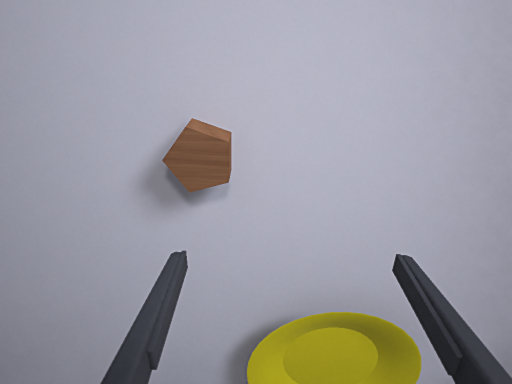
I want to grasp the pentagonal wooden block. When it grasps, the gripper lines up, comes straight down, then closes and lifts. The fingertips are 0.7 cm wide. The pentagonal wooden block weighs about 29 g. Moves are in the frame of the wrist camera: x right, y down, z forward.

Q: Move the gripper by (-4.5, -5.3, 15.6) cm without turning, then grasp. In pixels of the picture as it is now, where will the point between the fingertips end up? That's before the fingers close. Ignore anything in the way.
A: (212, 151)

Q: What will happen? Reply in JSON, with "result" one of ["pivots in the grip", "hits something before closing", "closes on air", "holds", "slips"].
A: {"result": "hits something before closing"}
